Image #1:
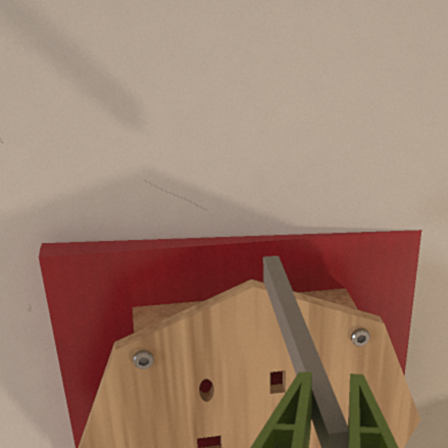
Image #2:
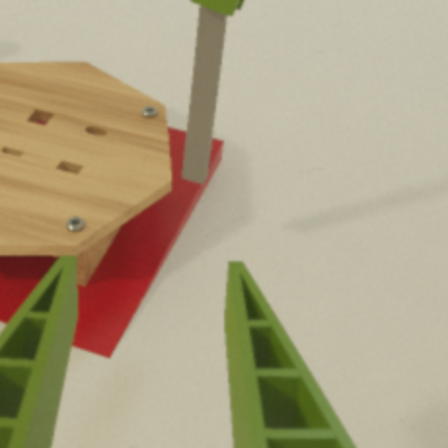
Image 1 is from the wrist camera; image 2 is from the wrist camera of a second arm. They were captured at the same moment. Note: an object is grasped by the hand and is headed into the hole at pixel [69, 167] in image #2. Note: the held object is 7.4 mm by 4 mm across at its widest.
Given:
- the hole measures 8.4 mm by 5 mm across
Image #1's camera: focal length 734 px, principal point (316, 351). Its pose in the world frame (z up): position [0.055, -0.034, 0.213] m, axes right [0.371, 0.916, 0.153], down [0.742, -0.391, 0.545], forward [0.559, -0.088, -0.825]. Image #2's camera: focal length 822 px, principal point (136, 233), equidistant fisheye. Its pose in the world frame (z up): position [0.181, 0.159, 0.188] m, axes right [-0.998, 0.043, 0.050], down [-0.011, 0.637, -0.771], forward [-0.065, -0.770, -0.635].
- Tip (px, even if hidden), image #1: (270, 268)
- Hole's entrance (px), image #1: (277, 382)
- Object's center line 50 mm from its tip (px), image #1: (308, 368)
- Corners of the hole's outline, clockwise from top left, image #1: (269, 372), (285, 370), (285, 392), (269, 394)
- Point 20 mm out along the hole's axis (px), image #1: (291, 422)
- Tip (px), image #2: (194, 178)
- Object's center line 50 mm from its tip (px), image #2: (209, 43)
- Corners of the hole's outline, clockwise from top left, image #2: (61, 160), (84, 165), (77, 174), (55, 168)
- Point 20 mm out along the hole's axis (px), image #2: (67, 119)
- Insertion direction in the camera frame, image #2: [-0.02, 0.72, 0.69]
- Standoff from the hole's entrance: 6.4 mm
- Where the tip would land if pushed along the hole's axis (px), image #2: (193, 193)
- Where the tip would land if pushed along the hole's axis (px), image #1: (266, 257)
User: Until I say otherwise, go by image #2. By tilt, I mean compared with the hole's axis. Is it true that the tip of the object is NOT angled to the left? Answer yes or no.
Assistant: no
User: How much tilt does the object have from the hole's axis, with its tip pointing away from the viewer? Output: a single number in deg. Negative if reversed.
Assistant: -1
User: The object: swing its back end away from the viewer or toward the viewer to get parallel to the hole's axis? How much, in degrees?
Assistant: Toward, 1 degree
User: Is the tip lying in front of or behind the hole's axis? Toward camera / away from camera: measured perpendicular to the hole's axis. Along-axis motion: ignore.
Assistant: In front
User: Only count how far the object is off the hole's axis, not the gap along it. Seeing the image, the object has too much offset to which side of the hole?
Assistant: The right
